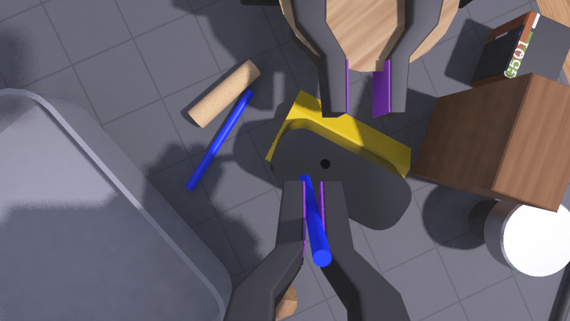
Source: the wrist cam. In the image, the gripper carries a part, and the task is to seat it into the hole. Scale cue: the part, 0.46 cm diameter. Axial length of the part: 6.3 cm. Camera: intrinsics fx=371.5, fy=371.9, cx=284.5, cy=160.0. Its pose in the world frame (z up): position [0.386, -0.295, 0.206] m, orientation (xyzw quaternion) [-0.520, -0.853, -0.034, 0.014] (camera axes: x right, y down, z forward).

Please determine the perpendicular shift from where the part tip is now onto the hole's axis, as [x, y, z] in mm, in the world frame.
[-4.4, 8.0, 1.2]

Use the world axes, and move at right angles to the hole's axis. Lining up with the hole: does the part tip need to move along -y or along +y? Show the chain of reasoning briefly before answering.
Move right ≈ 9.2 mm, along [-0.50, 0.85, 0.14]
Move farther from the camera ≈ 0.2 mm, along [0.82, 0.52, -0.22]
y: 9.2 × 0.85 + 0.2 × 0.52 = 7.9 mm
Answer: +y

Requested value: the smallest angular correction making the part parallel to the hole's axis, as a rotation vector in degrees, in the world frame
[3, 3, -1]

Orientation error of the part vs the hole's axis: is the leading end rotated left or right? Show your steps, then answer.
Leading end at (304, 179)
50 mm back along its center line: (316, 234)
If it were straight, that would be at (302, 238)
The difference has a component of 14.8 px right
At about 3.59 px/mm, that's 14.8 / 3.59 = 4.1 mm
Its back end leans asin(4.1 / 50) = 5° that way, so its leading end points left
Answer: left

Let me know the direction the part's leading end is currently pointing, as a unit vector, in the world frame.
[-0.21, -0.06, -0.98]

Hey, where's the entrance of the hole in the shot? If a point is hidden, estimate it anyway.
(325, 164)

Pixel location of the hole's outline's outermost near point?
(324, 159)

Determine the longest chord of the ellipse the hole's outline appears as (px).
11

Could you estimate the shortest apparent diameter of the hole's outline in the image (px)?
10

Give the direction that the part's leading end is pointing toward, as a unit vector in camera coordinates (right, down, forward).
[-0.02, -0.26, 0.97]

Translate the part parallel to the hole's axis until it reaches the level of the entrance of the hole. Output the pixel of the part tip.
(305, 164)
